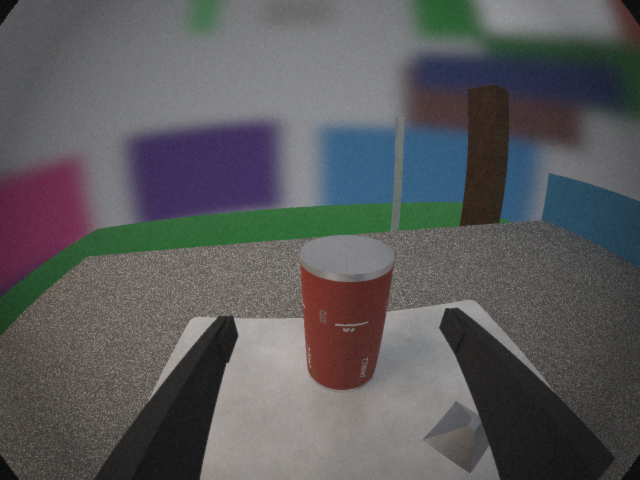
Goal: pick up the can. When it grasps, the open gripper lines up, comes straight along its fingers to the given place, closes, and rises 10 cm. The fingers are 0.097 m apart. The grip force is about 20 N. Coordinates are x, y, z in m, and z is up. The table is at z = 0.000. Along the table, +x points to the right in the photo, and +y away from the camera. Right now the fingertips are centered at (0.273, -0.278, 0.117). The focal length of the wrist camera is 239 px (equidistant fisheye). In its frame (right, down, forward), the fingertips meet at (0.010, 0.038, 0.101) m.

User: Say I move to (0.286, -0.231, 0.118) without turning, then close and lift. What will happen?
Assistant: It slips out as the fingers close.

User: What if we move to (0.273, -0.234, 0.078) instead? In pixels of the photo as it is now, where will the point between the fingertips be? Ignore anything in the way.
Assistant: (335, 327)
